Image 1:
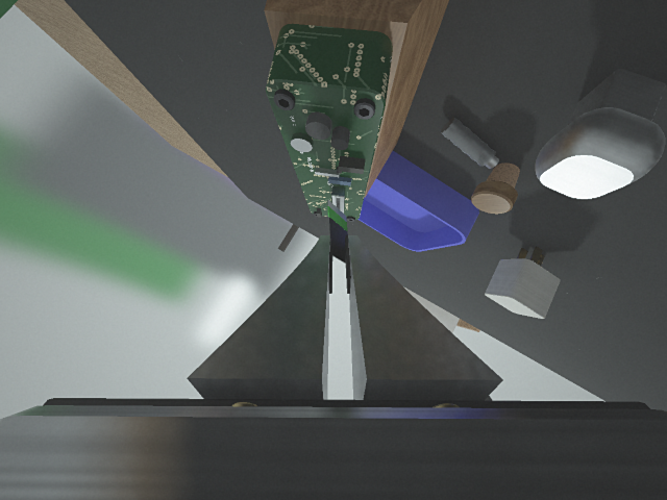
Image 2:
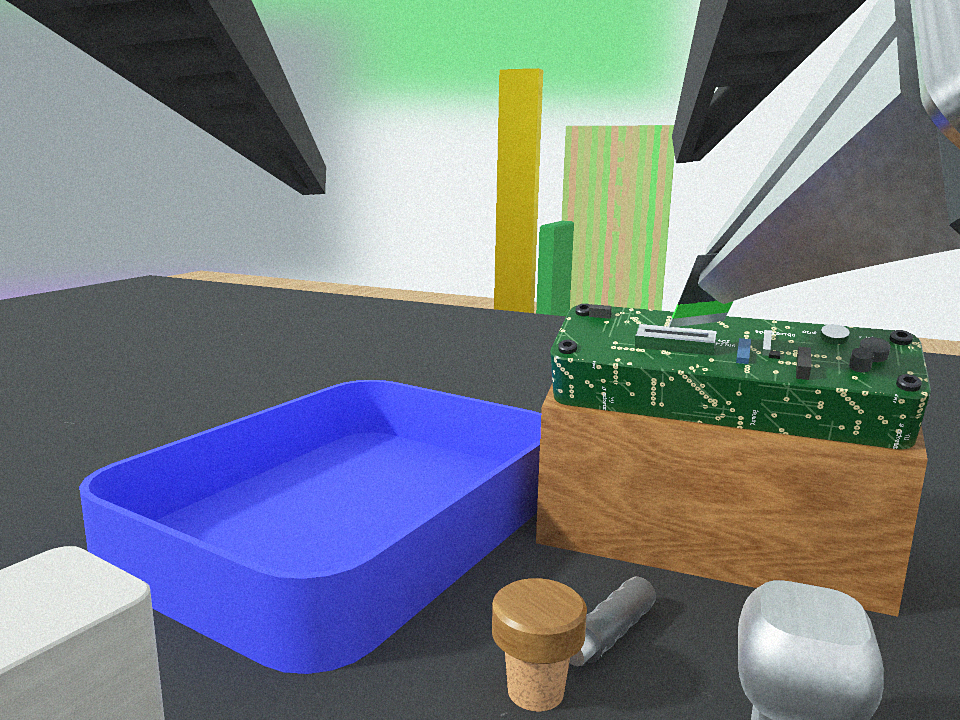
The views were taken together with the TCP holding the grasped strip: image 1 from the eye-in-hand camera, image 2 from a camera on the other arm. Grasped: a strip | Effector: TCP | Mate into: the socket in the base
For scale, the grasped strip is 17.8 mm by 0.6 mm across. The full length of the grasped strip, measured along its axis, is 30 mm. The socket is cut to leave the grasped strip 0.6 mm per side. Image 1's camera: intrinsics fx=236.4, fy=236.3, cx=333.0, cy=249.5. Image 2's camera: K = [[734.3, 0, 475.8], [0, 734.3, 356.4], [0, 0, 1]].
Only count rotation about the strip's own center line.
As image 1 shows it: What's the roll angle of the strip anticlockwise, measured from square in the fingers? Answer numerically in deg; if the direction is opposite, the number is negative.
+32
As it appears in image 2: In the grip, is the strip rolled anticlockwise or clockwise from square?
Anticlockwise
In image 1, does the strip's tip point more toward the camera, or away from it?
Away
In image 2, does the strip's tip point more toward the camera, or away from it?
Away
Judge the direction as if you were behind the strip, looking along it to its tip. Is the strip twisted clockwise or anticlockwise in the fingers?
Anticlockwise
